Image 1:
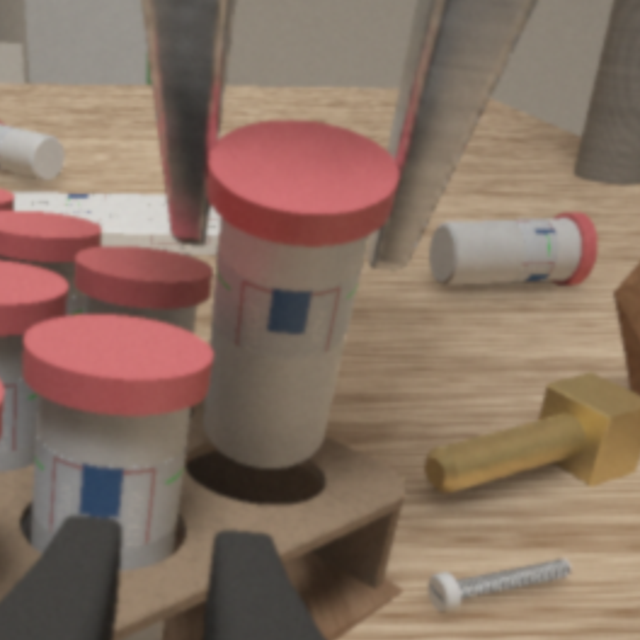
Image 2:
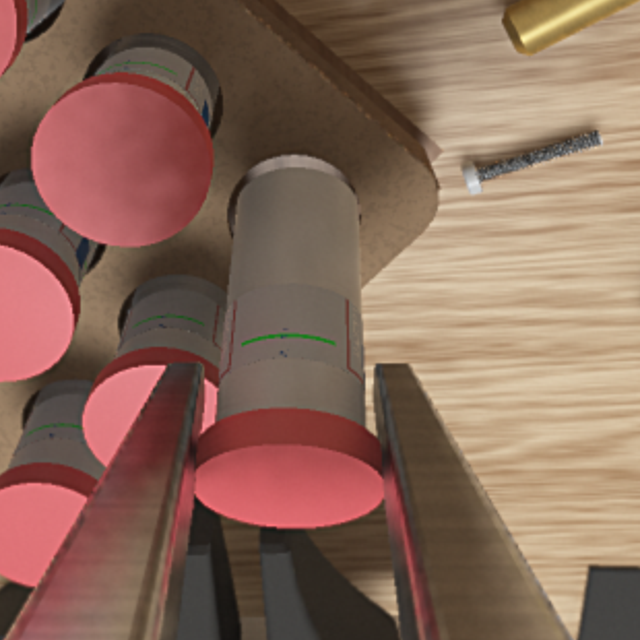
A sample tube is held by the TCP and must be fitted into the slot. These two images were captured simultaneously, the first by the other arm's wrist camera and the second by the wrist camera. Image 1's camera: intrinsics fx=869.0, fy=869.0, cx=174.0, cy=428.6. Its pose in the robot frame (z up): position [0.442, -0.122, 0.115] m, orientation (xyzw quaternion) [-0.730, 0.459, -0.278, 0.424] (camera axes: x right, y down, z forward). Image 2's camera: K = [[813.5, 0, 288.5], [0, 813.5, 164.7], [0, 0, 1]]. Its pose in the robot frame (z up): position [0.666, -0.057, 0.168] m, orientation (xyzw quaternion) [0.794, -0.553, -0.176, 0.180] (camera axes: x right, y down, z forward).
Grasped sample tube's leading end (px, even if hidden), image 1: [263, 426]
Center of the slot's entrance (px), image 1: [254, 470]
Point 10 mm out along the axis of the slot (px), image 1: [262, 422]
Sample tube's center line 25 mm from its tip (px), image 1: [278, 325]
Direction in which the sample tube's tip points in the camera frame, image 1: [-0.03, 0.70, 0.71]
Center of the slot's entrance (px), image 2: [293, 216]
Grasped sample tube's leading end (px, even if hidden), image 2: [297, 206]
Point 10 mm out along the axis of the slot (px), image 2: [294, 240]
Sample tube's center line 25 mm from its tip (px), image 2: [294, 313]
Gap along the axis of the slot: 7 mm
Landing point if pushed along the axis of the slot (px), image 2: [297, 191]
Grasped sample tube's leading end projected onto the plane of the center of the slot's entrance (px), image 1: [258, 457]

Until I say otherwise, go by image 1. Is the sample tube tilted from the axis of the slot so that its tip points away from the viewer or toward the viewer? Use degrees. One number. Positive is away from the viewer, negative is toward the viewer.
21

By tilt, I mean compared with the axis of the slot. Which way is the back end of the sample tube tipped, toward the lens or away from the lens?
Toward the lens

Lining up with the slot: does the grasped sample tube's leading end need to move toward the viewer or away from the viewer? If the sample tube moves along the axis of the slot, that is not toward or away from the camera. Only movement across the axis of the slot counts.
Toward

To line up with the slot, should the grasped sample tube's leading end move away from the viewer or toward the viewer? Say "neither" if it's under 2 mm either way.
Toward

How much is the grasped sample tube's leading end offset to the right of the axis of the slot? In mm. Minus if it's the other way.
0

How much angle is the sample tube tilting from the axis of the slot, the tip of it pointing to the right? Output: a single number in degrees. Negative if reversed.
1

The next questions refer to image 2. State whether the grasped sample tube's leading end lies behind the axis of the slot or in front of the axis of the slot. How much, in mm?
In front, 6 mm

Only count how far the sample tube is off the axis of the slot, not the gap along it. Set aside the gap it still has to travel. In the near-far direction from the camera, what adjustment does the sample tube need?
Move it farther from the camera.
